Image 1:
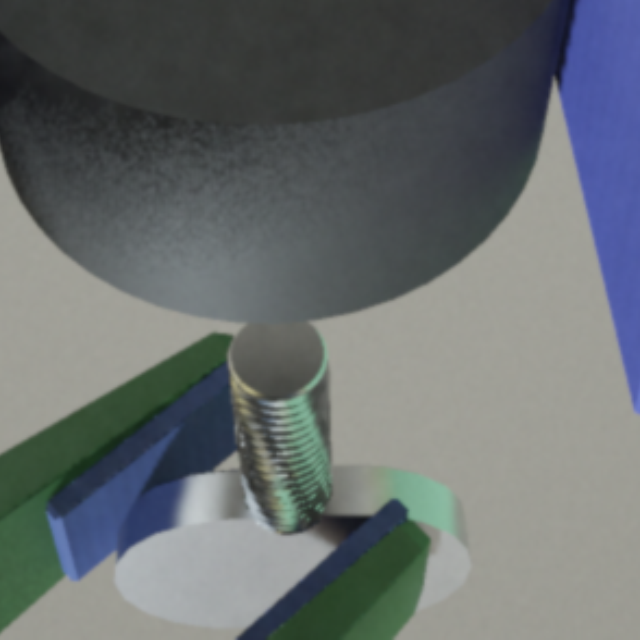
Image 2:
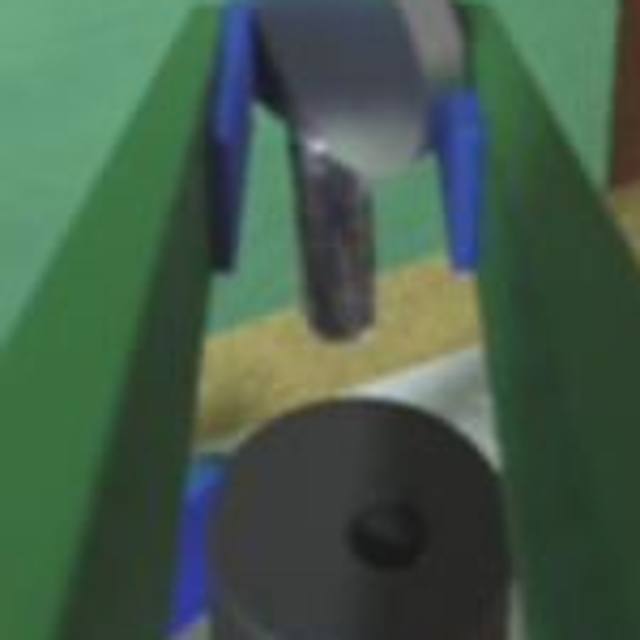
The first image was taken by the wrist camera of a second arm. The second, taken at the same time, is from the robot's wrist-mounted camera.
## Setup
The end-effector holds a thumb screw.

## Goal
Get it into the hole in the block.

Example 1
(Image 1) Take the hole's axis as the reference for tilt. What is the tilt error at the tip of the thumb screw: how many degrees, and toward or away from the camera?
2° away from the camera
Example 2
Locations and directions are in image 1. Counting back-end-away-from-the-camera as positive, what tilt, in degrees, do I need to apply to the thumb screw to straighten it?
2 degrees
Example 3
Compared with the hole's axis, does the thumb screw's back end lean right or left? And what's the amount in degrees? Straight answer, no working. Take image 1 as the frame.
Right, 2°
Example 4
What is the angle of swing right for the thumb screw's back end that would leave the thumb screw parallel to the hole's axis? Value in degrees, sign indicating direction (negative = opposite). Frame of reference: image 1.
-2
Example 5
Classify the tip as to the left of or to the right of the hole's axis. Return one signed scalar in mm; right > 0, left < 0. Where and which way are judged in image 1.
3.7
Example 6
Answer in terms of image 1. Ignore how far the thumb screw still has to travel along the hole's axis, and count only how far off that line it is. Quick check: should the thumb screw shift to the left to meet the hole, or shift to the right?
It should shift to the left.
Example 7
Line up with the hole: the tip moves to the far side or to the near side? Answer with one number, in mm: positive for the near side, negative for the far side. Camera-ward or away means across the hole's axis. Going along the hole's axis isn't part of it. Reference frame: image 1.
-3.8
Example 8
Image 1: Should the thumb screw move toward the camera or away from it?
away
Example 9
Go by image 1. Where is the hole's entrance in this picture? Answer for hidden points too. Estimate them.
(211, 78)
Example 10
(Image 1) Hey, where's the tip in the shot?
(277, 353)
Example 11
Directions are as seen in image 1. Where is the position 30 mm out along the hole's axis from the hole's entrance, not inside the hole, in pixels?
(228, 320)
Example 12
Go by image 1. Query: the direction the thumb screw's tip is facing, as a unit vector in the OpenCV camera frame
[-0.03, -0.71, -0.70]
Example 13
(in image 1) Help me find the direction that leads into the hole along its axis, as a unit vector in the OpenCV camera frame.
[0.00, -0.68, -0.73]
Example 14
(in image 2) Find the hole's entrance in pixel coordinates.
(389, 530)
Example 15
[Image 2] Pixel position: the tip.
(340, 316)
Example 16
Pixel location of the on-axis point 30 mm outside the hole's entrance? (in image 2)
(392, 312)
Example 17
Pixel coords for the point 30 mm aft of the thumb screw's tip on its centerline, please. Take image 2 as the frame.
(322, 58)
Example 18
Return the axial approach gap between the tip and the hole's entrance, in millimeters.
29.0 mm
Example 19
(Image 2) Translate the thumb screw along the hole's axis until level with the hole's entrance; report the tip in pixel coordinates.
(341, 525)
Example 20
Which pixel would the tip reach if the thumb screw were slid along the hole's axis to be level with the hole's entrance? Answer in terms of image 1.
(272, 121)
